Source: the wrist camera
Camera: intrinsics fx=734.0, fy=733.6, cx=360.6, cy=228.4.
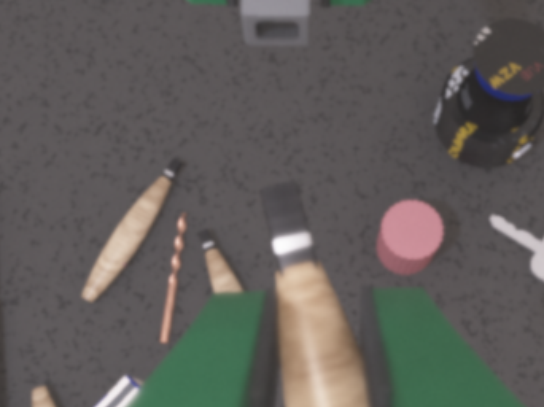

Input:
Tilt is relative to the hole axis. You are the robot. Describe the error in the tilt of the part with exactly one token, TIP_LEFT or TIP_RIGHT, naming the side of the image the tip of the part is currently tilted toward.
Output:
TIP_LEFT
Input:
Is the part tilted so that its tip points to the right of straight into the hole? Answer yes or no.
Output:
no
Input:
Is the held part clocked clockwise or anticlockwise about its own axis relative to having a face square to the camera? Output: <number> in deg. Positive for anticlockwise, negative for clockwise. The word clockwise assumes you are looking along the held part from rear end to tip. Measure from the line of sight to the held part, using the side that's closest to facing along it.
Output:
-1
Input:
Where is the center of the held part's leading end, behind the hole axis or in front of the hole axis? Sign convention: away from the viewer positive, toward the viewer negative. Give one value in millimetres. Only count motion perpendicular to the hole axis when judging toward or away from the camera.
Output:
+1.5
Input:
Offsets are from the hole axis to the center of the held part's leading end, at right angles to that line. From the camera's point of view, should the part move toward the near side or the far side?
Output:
Toward the near side.
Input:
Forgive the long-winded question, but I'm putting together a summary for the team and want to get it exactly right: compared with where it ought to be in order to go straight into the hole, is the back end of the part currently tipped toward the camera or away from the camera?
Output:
Away
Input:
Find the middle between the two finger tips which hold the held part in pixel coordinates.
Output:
[319, 318]
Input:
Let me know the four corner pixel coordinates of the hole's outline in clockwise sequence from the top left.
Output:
[255, 21], [297, 22], [297, 39], [257, 39]
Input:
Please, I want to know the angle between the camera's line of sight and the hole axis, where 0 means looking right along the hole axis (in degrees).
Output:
55
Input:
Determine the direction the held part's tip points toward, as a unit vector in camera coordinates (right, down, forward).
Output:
[-0.26, -0.95, 0.18]
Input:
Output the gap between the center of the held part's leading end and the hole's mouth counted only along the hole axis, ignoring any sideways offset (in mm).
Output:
21.5
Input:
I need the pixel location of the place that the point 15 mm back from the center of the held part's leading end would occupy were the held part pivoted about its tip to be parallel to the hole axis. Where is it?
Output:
[277, 307]
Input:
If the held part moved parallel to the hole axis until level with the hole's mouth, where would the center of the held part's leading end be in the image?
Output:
[278, 37]
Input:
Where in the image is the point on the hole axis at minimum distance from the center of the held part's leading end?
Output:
[276, 182]
